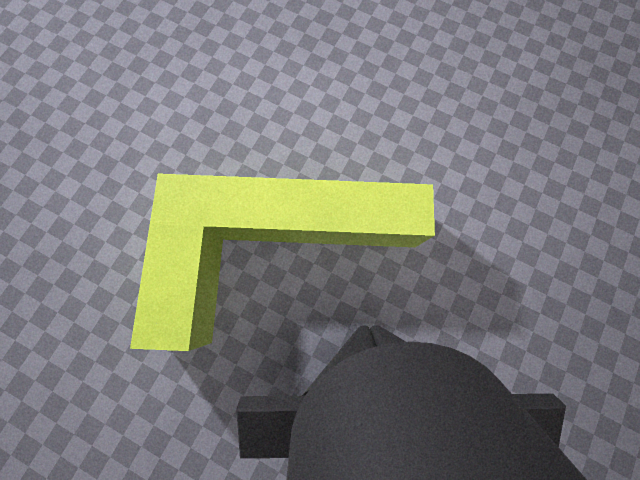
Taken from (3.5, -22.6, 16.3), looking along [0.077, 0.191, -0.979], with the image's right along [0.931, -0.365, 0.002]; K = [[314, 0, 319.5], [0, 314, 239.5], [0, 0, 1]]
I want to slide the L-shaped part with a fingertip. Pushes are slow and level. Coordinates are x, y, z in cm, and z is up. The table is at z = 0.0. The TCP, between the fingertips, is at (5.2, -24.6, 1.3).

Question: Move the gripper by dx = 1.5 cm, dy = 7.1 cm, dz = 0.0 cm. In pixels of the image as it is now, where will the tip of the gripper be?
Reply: (341, 187)

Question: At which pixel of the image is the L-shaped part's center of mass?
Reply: (263, 234)

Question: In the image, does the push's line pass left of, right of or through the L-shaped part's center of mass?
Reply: Right of it

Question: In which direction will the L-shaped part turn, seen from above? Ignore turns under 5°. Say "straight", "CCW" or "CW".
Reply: CCW
